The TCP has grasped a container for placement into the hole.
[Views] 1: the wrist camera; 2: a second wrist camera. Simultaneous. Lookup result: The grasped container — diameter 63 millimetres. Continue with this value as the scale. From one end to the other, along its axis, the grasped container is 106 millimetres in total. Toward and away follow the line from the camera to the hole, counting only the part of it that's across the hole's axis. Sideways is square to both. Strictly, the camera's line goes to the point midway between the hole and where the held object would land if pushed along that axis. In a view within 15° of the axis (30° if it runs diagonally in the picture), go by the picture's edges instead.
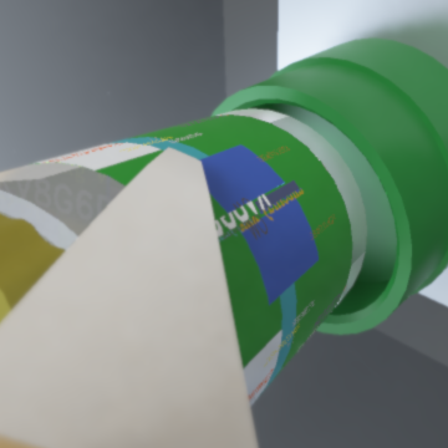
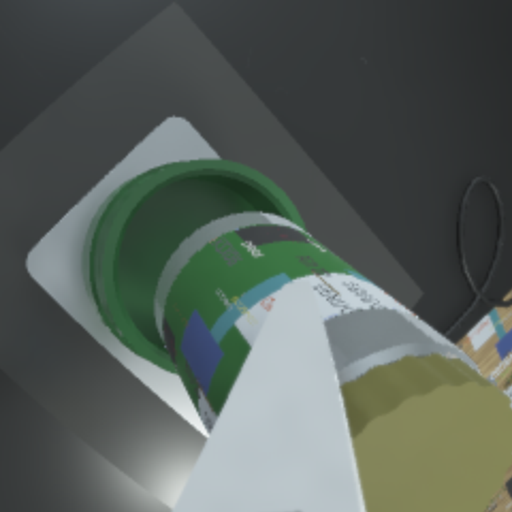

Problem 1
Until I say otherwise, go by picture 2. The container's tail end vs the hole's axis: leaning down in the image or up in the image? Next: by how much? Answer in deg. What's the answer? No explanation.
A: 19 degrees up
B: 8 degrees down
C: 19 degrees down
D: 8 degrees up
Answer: C

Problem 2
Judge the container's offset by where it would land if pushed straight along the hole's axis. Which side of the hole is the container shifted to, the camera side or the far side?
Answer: The far side, 6.1 mm.

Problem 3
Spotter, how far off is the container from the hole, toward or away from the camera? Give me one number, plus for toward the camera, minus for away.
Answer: -6.1 mm

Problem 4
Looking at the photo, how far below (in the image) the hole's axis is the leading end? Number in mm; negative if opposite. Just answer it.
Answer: 6.9

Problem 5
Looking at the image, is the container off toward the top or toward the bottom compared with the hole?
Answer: It's off toward the bottom of the image.
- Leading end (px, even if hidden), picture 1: (261,219)
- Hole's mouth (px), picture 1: (292,216)
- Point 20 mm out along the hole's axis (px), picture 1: (249,244)
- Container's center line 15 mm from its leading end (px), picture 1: (236,234)
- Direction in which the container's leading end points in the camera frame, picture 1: [0.42, -0.25, 0.87]
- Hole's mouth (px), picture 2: (213,270)
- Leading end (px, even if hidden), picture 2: (241,296)
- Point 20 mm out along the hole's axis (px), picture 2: (232,273)
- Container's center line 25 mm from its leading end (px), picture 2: (268,329)
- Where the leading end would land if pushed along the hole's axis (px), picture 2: (224,291)
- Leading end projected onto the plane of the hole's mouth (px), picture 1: (299,195)

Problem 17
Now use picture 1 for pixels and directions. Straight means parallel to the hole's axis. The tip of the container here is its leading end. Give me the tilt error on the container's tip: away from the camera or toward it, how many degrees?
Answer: Away from the camera, 19°
